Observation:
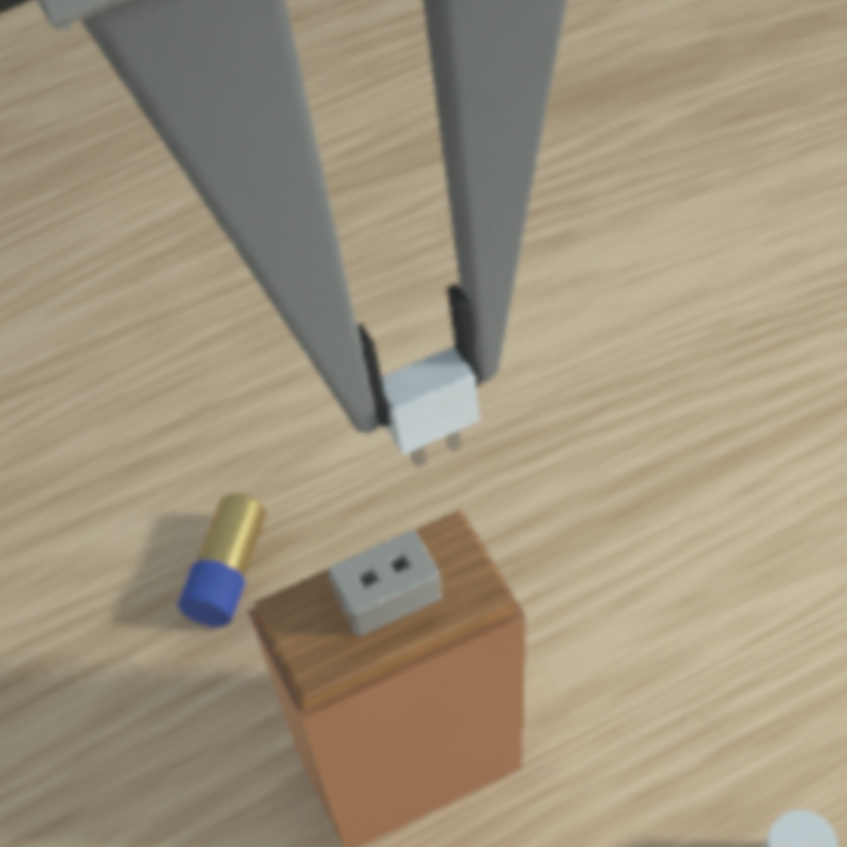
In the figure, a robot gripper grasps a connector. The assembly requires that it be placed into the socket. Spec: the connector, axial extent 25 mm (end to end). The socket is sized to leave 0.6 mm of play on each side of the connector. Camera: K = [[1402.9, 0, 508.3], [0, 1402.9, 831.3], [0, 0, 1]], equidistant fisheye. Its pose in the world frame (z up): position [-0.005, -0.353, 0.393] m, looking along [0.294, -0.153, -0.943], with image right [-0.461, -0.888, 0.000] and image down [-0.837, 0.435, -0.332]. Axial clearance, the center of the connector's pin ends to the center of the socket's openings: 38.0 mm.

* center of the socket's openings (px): (383, 570)
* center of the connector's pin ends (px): (437, 453)
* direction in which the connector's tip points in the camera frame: [0.06, 0.36, 0.93]
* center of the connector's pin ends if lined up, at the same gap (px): (368, 478)
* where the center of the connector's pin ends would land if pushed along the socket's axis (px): (444, 547)
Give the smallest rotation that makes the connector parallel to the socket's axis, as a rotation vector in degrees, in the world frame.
[2, -3, 0]
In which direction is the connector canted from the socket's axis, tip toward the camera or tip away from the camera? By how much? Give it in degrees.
toward, 2°
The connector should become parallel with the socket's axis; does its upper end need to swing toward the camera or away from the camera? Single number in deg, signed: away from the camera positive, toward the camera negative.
-2
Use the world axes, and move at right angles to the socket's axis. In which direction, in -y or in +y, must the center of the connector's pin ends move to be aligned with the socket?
+y
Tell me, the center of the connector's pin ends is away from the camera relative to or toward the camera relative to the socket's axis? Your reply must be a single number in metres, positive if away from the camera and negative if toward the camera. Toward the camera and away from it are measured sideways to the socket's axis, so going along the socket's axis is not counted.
0.0040
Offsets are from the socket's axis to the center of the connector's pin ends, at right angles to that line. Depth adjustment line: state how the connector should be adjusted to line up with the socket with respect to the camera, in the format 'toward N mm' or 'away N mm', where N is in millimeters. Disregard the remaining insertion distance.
toward 4.0 mm
